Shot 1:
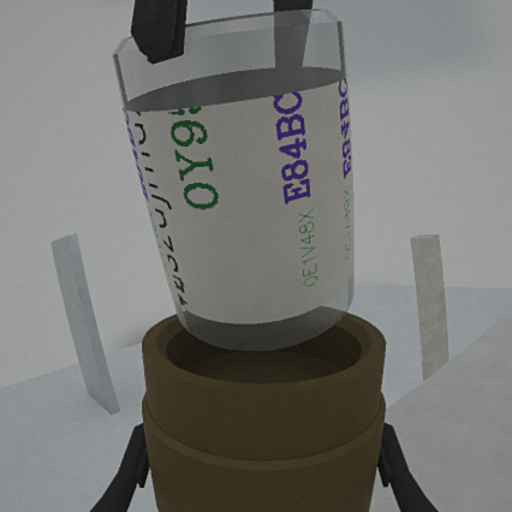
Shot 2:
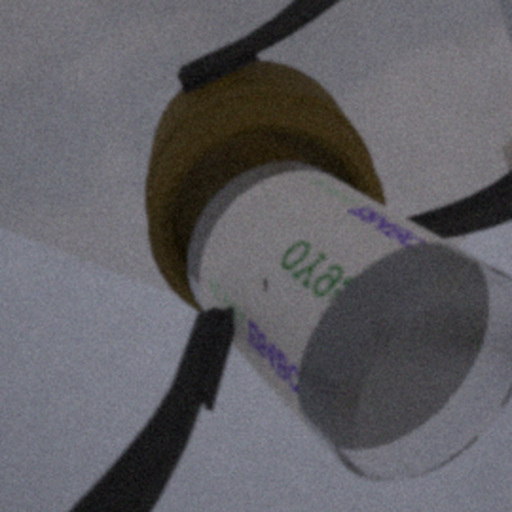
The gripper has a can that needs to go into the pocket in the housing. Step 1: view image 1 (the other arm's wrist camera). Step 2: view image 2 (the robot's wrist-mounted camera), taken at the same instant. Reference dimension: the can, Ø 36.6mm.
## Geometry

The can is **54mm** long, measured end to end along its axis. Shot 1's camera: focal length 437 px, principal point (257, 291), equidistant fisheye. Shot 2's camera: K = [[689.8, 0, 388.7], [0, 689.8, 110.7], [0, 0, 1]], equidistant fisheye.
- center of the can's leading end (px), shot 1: (265, 296)
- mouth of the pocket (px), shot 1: (263, 334)
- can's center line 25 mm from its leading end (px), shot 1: (248, 183)
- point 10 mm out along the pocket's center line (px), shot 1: (263, 288)
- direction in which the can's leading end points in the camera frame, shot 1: [0.12, 0.81, 0.57]
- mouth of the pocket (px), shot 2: (269, 228)
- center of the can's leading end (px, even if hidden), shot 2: (269, 246)
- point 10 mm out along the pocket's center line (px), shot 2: (274, 250)
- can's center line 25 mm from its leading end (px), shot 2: (337, 302)
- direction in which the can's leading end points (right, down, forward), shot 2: [-0.60, -0.23, 0.77]
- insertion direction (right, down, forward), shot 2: [-0.26, -0.28, 0.92]
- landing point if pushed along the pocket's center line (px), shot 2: (265, 228)
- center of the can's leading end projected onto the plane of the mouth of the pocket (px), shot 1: (265, 333)
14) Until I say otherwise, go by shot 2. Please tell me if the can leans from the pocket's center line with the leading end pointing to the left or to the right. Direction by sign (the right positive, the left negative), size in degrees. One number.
-21
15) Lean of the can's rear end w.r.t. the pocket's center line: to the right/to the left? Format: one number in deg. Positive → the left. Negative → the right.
-21
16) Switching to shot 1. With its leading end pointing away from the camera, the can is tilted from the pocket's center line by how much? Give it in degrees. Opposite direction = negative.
20
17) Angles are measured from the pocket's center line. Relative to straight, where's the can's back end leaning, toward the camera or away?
It's leaning toward the camera.
